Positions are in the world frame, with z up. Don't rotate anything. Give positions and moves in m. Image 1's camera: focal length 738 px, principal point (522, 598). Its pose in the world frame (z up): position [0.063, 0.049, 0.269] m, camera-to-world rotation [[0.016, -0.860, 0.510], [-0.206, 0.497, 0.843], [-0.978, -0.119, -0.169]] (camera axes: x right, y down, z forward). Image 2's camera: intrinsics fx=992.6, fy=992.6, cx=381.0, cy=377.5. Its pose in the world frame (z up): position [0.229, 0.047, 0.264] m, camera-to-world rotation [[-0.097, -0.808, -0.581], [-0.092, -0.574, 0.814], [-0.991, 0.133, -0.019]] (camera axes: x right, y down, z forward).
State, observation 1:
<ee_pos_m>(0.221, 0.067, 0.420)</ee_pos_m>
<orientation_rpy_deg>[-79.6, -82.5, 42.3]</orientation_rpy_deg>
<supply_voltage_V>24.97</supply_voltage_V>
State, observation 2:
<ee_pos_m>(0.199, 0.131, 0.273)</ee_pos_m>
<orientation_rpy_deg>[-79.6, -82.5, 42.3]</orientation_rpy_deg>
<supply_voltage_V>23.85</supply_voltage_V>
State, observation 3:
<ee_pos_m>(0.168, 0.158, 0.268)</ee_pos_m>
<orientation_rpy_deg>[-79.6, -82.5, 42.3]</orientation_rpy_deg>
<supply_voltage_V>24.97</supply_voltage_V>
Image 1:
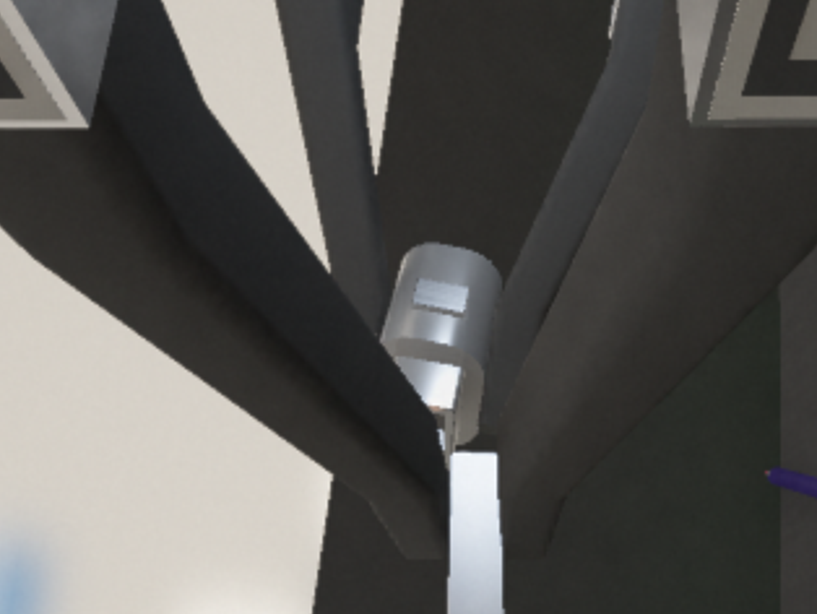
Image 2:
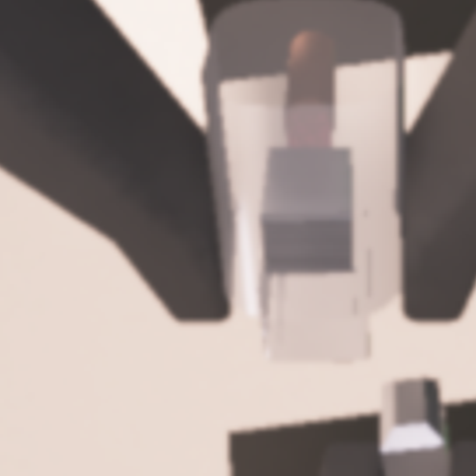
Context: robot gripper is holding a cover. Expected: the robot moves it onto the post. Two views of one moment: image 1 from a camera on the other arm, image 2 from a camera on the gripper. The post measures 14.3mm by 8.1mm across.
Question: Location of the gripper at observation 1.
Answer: (0.221, 0.067, 0.420)
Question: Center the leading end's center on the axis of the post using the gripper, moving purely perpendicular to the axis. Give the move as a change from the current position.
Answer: (0.000, -0.006, -0.010)
